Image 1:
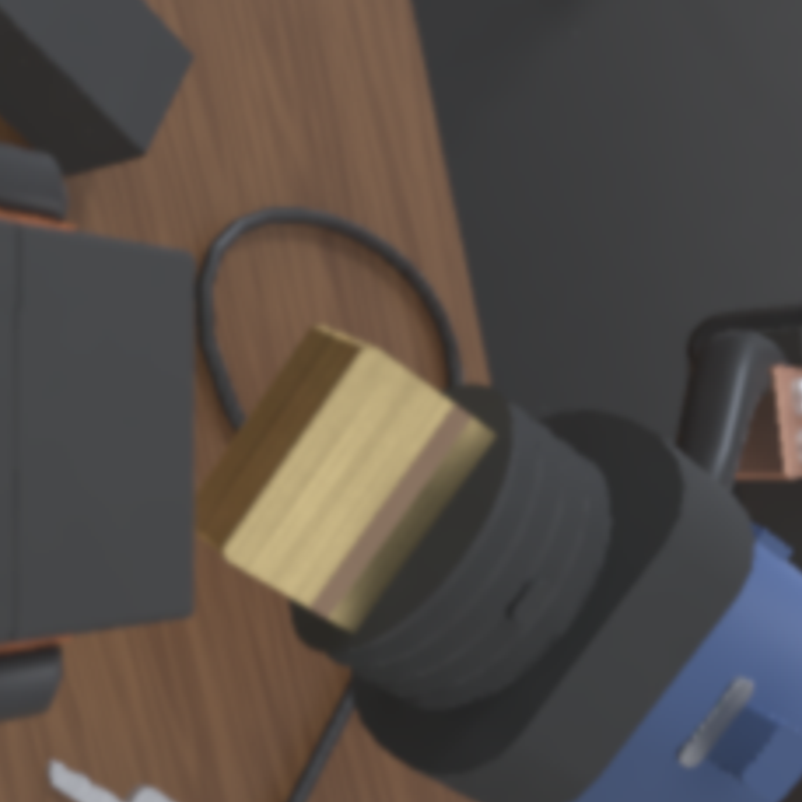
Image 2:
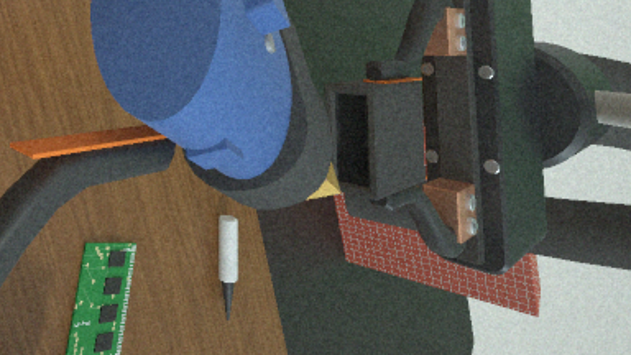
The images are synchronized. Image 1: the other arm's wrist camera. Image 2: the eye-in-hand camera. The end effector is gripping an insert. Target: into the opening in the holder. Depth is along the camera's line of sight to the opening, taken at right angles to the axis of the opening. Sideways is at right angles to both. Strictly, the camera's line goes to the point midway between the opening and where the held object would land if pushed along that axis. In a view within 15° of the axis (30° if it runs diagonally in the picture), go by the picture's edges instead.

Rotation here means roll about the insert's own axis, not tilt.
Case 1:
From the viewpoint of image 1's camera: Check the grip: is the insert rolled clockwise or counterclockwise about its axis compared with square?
clockwise
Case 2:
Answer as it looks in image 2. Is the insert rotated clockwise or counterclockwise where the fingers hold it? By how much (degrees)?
counterclockwise, 25.6°
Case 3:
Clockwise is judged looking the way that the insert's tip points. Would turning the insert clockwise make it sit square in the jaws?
yes
